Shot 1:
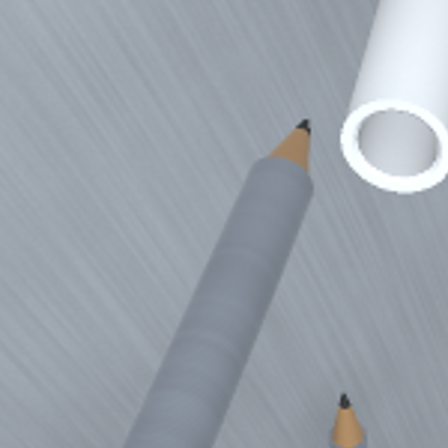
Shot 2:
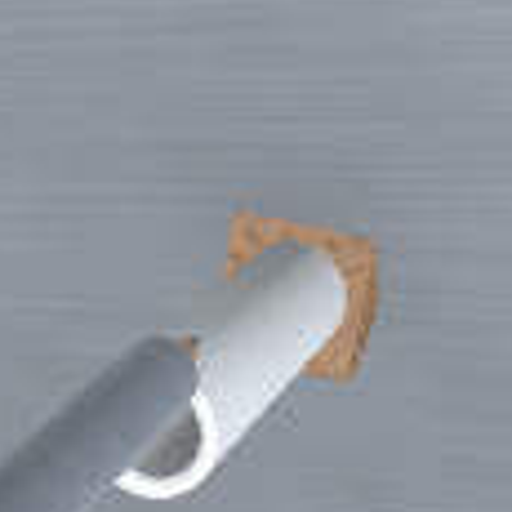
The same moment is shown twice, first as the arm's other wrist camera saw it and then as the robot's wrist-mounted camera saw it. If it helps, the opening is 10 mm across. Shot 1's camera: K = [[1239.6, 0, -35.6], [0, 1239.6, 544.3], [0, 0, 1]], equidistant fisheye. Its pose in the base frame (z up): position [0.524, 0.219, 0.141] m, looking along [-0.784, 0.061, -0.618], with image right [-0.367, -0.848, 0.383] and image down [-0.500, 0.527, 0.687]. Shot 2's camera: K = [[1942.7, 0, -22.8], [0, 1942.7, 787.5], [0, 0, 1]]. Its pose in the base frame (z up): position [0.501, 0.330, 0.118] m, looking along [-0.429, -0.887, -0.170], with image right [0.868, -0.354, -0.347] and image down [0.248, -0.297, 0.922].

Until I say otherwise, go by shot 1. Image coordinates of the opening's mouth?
(397, 147)

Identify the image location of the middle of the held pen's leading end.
(306, 121)

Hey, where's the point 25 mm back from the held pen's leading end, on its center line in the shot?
(253, 248)

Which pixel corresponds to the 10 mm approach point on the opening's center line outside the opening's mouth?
(384, 197)

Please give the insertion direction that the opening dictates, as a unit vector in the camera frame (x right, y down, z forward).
[0.38, -0.79, 0.48]

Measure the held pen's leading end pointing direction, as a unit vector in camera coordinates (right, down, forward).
[0.41, -0.77, 0.49]

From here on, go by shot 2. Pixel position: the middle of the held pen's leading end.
(195, 341)

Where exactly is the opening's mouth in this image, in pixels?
(152, 433)

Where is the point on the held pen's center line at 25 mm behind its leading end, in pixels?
(119, 414)

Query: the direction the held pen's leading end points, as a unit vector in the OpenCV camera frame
[0.36, -0.44, 0.82]

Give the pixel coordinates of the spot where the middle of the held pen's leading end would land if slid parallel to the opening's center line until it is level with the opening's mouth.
(198, 338)

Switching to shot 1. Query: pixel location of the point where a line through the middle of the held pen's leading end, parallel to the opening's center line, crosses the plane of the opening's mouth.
(308, 116)

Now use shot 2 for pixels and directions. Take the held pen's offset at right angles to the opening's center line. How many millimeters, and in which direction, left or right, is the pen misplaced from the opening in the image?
4 mm, right

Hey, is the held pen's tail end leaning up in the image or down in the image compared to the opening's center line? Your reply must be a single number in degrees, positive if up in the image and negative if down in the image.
2

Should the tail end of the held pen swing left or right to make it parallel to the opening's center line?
left

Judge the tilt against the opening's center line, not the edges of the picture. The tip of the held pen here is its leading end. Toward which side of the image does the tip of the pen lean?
Left

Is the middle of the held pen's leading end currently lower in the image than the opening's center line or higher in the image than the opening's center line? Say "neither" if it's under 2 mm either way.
higher

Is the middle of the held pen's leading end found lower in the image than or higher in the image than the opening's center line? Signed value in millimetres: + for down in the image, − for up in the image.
-10
